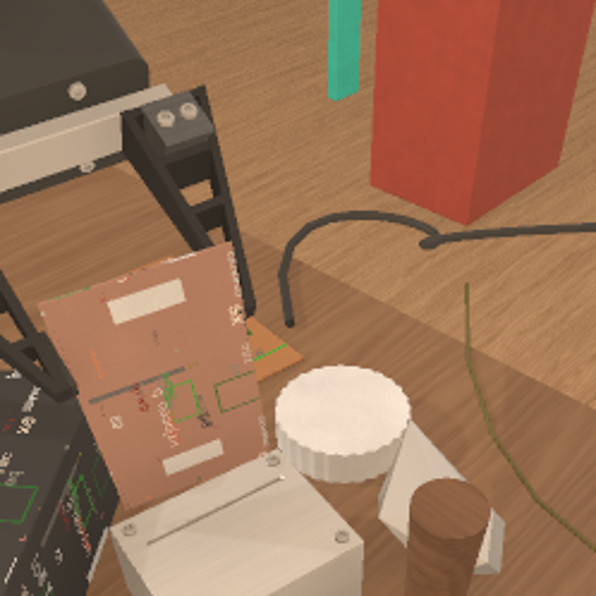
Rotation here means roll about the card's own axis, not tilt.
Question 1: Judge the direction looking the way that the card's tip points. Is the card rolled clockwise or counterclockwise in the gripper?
Clockwise

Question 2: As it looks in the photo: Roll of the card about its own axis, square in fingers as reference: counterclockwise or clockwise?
Clockwise

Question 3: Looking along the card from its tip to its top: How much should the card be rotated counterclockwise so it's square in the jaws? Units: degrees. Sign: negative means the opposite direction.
-9

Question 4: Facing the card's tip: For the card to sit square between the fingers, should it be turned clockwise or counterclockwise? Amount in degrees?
9° clockwise
